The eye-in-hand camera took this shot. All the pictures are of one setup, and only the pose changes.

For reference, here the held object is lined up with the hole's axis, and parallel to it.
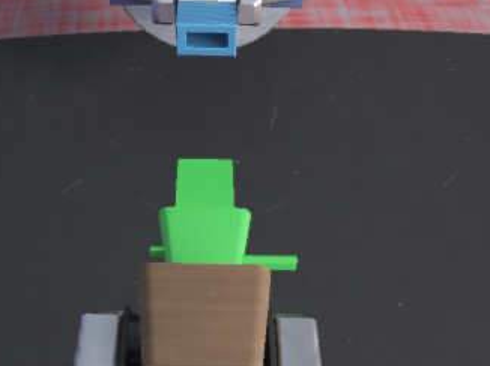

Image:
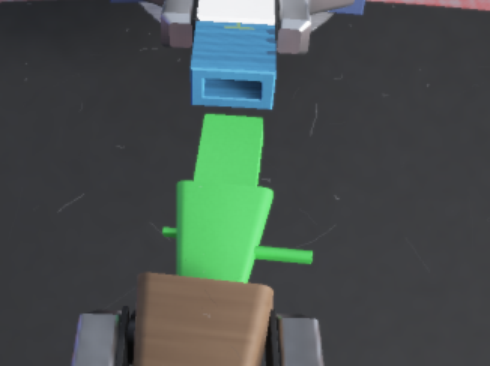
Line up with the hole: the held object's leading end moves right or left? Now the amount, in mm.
0.8 mm left
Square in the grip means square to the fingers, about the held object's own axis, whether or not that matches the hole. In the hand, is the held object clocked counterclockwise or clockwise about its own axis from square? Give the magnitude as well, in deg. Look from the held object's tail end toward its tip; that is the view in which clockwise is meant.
6° counterclockwise
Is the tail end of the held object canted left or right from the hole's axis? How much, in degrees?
4° left

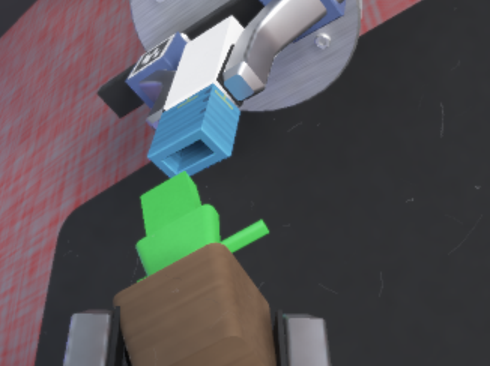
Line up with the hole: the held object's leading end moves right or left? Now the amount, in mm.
2.3 mm right
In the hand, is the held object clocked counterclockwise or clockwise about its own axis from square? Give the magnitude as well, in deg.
30° counterclockwise
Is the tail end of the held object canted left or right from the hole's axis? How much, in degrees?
16° right

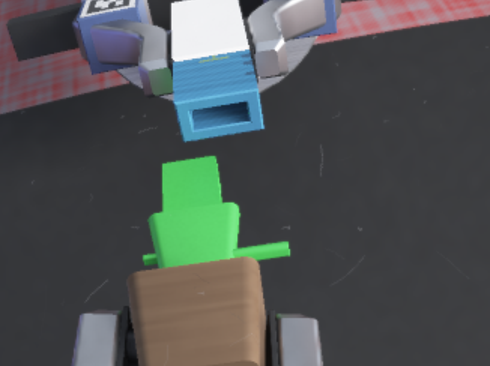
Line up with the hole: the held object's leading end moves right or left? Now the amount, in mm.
7.1 mm right
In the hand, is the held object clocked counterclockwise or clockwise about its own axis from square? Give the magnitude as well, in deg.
10° counterclockwise
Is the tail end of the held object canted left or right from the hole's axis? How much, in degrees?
1° right

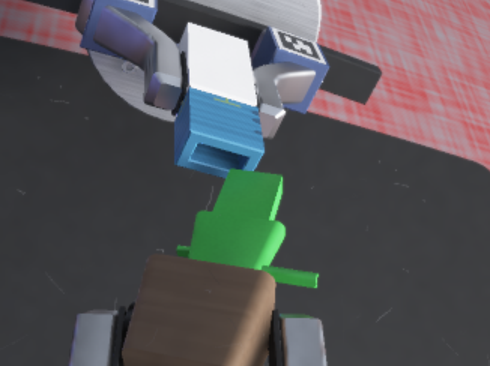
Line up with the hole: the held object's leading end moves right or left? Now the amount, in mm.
7.6 mm left
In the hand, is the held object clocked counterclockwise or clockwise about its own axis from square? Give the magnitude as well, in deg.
4° counterclockwise
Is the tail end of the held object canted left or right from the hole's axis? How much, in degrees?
16° left

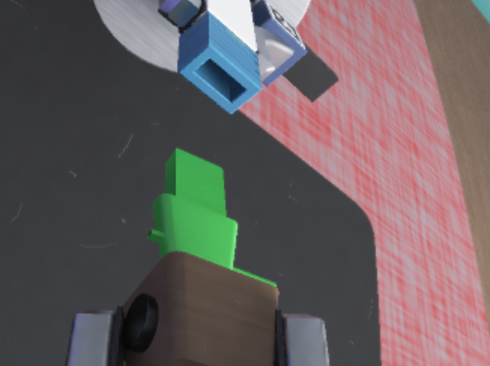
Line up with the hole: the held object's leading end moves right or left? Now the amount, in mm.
6.0 mm right
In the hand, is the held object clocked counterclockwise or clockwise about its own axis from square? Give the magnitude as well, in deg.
30° clockwise
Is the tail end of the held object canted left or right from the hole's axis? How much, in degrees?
1° right

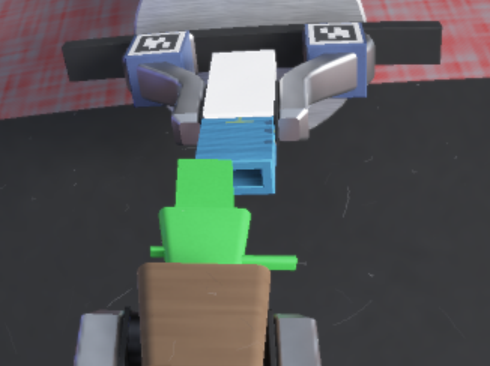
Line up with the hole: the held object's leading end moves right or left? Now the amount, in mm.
6.9 mm right
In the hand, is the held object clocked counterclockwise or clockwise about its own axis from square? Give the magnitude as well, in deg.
0°
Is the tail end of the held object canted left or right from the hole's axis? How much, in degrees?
5° right

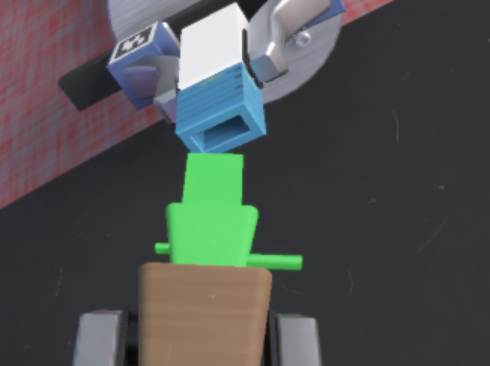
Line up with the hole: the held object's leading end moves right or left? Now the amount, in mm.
1.3 mm right
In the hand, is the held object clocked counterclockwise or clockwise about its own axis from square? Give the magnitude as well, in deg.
2° counterclockwise
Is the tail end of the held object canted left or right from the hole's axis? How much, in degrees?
3° left
